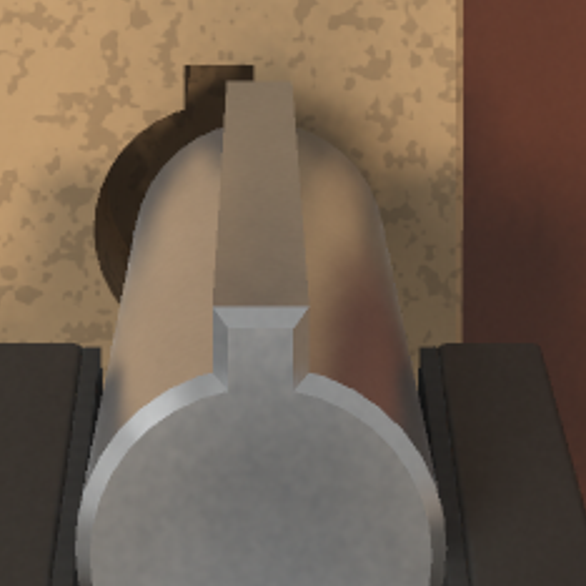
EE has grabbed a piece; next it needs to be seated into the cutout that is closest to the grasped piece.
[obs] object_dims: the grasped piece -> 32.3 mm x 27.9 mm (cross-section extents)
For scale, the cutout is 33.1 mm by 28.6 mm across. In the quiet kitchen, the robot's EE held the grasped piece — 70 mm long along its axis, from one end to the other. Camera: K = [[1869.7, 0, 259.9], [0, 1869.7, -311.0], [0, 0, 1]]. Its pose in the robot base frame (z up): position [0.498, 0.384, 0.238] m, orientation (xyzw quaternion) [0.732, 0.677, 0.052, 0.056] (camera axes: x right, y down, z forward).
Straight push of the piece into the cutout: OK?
Not yet. Move the piece 4.6 mm left. Then guide it straight in.
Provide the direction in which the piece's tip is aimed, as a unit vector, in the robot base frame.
[0.12, -0.01, -0.99]
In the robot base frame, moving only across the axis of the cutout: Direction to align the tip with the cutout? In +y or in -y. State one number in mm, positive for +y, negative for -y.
-4.5
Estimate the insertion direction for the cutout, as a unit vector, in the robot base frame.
[0.14, -0.01, -0.99]
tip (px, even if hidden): (259, 242)
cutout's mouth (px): (219, 229)
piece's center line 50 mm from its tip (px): (260, 436)
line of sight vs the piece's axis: 19°
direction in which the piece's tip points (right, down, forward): [0.00, -0.04, 1.00]
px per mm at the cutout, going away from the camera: 8.7
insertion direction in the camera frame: [0.00, -0.02, 1.00]
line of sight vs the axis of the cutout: 17°
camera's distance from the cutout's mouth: 22.2 cm
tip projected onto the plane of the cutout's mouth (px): (259, 232)
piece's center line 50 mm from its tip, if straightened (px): (259, 424)
